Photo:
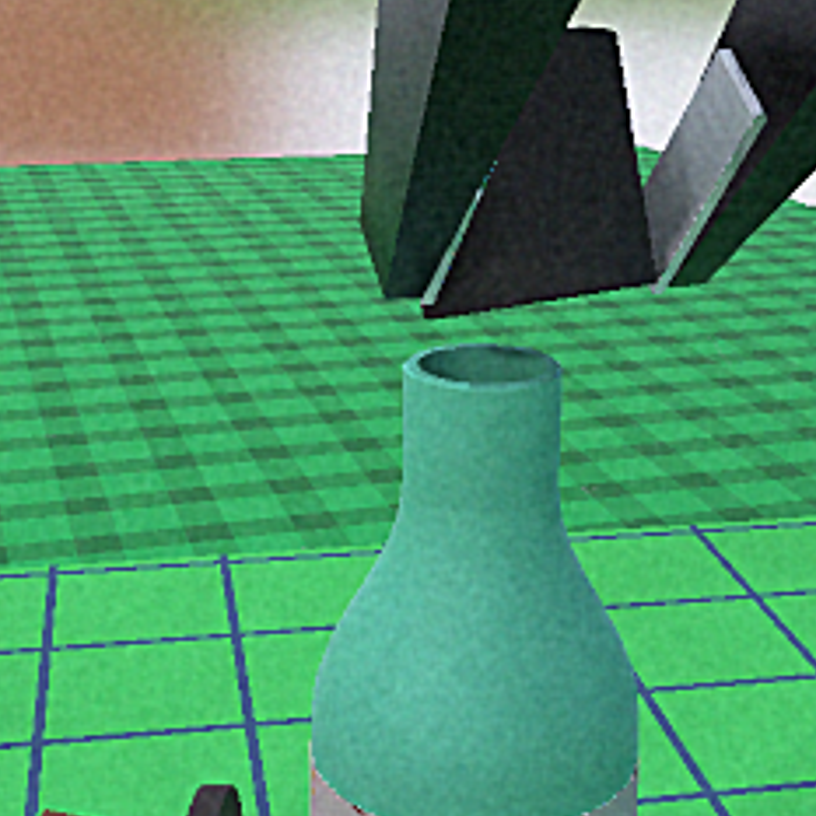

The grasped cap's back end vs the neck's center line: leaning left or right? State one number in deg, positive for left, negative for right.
11
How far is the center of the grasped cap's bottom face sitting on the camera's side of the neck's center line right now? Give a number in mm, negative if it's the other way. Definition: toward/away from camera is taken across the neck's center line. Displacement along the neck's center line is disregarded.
0.8
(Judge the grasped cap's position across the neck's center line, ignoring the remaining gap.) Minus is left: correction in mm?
-4.3 mm
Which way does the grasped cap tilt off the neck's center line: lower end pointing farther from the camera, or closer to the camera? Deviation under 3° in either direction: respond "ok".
closer
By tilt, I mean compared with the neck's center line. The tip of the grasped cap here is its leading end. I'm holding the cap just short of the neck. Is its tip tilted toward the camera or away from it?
Toward the camera.
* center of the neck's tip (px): (483, 364)
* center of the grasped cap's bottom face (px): (540, 302)
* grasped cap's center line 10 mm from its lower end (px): (519, 172)
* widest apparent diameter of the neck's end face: 159 px
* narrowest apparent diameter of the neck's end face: 45 px
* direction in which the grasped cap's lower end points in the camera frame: [0.16, 0.99, -0.01]
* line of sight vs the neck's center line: 74°
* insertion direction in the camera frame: [-0.02, 0.97, 0.24]
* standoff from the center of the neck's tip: 5.3 mm
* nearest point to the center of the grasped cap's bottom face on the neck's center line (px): (484, 298)
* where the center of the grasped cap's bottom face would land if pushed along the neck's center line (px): (538, 368)
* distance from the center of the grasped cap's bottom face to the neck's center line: 4.3 mm
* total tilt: 18°
